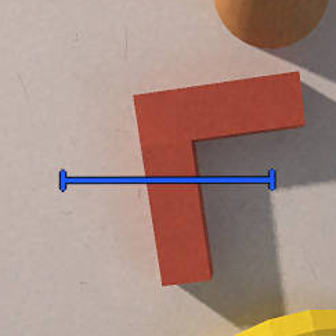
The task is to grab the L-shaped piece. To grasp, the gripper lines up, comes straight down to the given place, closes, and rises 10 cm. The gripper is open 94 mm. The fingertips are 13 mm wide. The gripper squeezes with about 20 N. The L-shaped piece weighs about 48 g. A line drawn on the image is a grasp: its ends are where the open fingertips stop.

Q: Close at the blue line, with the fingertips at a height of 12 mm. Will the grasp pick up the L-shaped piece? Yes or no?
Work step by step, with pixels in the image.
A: Open fingertips: (62, 180) and (272, 179)
Way in: clear.
The fingers overlap it by 6 mm from their tips.
Width at the pads: 22 mm
Once gripped, the pads press on it about 5° from head-on.
Weight: about 48 g
Center of mass: (200, 159), 15 mm horizontally from the middle of where it's gripped
The pads can hold that.
Answer: Yes
